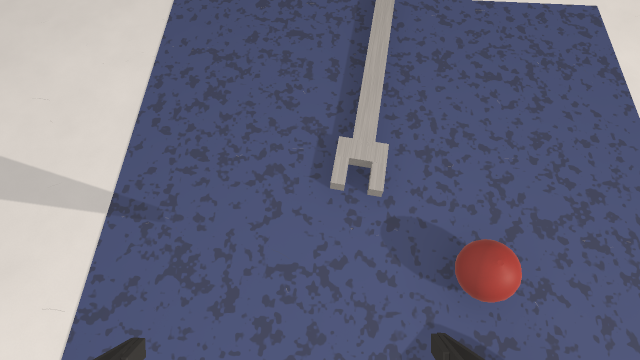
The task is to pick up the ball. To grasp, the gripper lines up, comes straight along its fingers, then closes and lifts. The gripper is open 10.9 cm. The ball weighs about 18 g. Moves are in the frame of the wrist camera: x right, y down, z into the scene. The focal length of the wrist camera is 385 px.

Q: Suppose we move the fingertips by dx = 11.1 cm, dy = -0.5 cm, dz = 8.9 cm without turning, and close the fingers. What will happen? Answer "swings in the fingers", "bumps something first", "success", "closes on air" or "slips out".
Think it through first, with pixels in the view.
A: Open fingertips: [393, 276] and [569, 273]
Their height above the table: 2.3 cm
Way in: clear.
The fingers overlap it by 1.4 cm from their tips.
Width at the pads: 3.5 cm
Once gripped, the pads press on it about 15° from head-on.
Weight: about 18 g
Center of mass: [487, 270]
The pads can hold that.
Answer: success

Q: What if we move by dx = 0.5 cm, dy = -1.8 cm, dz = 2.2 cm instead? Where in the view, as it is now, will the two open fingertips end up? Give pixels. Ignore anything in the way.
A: [179, 283] and [426, 280]

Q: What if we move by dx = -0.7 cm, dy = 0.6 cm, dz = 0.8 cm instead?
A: [136, 353] and [406, 348]

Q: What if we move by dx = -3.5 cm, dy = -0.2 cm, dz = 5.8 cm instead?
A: [129, 296] and [333, 293]

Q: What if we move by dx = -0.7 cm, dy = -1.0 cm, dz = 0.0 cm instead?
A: [128, 320] and [412, 316]

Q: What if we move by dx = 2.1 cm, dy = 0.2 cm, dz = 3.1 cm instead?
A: [221, 322] and [456, 318]

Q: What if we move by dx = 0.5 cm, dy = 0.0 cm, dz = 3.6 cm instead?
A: [190, 313] and [419, 310]

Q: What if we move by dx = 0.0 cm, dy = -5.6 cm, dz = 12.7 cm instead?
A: [226, 191] and [379, 189]
